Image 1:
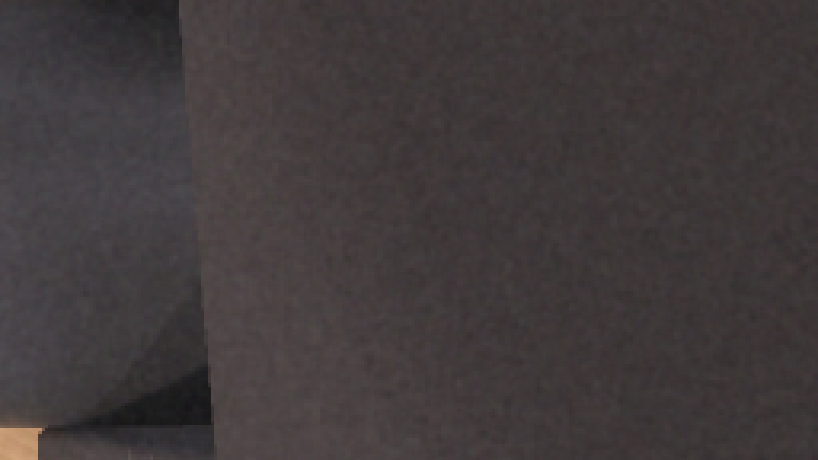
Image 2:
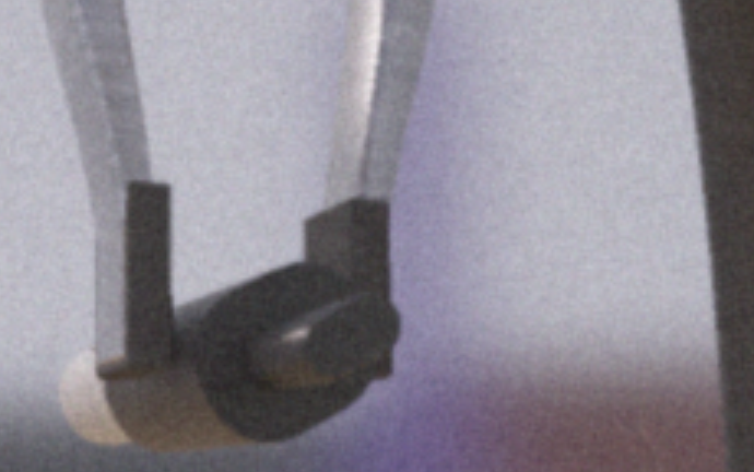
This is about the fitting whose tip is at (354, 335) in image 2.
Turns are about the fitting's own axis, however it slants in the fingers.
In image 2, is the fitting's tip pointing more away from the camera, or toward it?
toward
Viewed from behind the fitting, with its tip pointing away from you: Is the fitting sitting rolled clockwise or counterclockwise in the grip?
clockwise
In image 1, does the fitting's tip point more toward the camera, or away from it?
away
